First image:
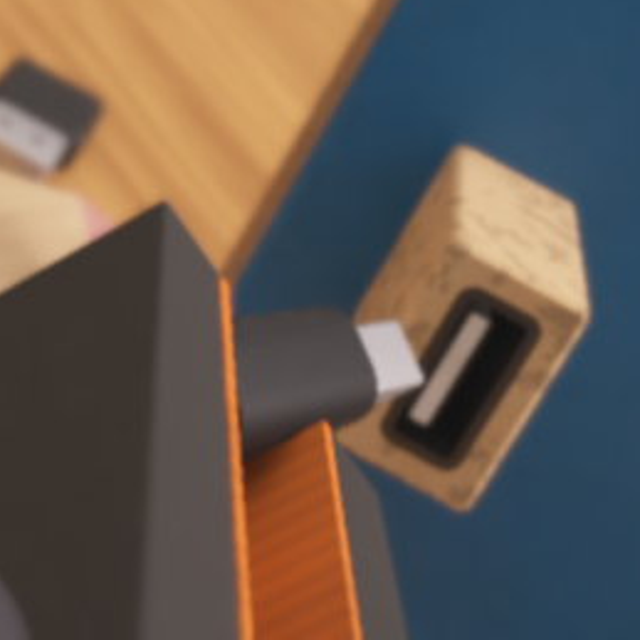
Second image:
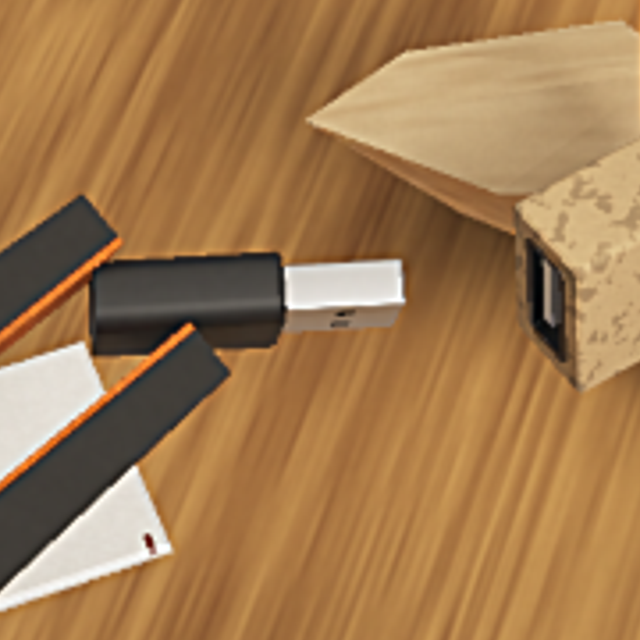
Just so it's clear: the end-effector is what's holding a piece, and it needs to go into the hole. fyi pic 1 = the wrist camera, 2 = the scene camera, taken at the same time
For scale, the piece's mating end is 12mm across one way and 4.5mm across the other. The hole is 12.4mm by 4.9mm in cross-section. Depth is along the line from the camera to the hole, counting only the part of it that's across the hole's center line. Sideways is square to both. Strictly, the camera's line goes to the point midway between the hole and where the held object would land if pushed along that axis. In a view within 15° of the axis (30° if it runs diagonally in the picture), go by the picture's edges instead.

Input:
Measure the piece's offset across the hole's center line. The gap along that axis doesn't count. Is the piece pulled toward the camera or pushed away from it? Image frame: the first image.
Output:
pulled

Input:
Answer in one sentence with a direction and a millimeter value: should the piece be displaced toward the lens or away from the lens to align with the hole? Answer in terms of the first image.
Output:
It should be displaced 3.9 mm away from the lens.

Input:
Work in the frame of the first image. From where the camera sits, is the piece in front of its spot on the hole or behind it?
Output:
in front

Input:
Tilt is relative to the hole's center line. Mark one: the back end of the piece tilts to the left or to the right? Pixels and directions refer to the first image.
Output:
left

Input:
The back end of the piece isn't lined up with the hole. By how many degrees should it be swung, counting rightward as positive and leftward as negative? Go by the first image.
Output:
+22°

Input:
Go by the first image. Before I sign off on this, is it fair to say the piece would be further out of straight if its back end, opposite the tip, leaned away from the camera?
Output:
No

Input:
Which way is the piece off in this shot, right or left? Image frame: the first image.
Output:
It's off to the left.

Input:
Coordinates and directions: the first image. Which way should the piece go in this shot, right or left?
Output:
It should go right.

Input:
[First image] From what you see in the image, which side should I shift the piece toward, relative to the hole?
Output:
The right

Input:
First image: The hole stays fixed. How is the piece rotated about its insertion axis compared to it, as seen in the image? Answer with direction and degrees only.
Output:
clockwise 31 degrees
